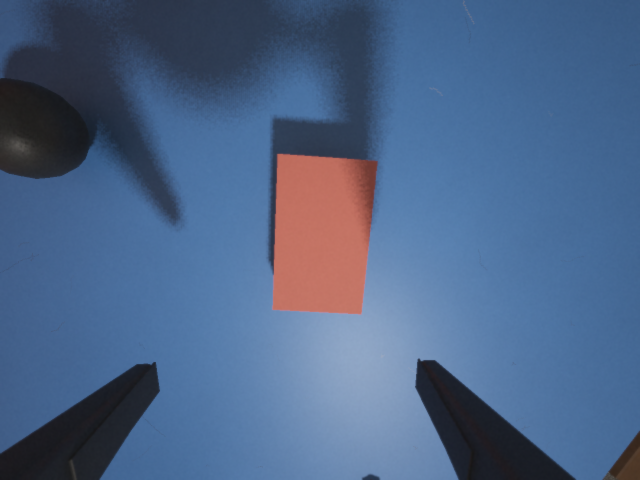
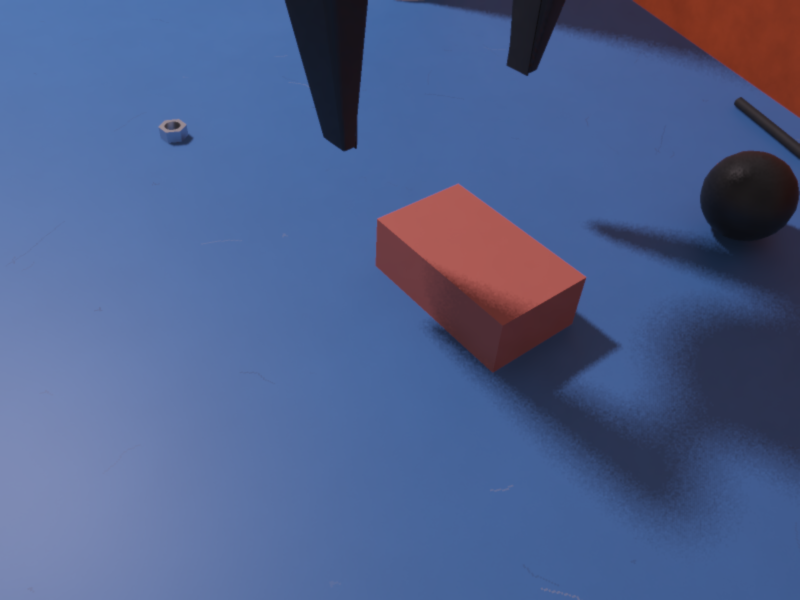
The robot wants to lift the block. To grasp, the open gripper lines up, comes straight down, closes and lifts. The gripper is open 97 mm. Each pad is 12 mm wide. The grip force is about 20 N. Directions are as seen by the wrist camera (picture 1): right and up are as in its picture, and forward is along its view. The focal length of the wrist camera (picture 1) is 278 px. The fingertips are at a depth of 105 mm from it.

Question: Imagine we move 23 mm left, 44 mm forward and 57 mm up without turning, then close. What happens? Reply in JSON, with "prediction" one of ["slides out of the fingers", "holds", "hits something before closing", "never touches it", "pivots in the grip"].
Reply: {"prediction": "hits something before closing"}
